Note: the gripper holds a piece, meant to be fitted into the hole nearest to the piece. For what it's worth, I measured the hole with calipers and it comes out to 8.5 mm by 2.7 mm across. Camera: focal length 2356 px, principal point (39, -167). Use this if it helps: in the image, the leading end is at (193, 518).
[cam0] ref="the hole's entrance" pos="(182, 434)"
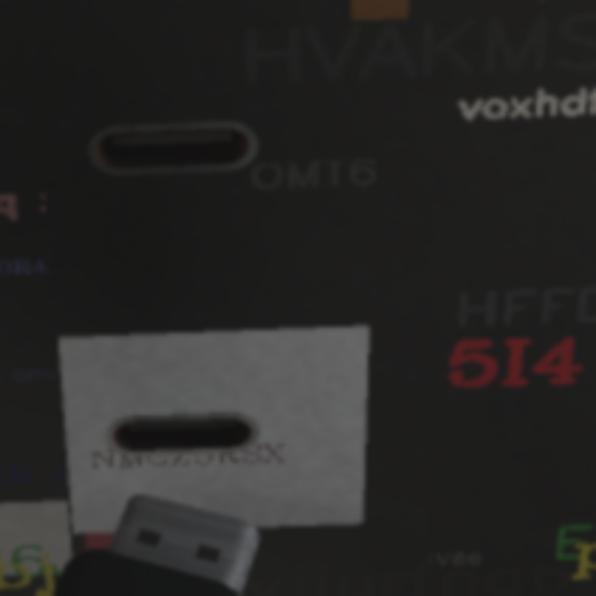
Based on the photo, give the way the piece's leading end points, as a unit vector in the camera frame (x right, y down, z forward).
[0.33, -0.51, 0.79]

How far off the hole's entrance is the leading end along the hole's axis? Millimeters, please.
4.2 mm

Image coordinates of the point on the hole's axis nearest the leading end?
(185, 489)

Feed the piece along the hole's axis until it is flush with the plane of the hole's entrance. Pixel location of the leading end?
(190, 463)

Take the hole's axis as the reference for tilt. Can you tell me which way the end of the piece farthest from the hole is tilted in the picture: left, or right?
Left

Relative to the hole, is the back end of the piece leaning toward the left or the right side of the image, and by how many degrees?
Toward the left side, 19 degrees

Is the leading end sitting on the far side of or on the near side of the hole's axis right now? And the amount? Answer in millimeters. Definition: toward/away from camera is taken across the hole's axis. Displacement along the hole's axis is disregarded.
2.6 mm to the far side

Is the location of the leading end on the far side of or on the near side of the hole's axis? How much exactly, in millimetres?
2.6 mm to the far side

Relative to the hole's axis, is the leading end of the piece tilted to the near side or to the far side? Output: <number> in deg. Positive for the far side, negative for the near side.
3

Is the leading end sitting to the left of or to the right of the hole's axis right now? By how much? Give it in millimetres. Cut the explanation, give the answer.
0.4 mm right

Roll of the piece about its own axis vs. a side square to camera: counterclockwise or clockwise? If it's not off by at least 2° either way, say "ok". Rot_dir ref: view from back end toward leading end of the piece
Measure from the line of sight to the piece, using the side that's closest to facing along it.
counterclockwise
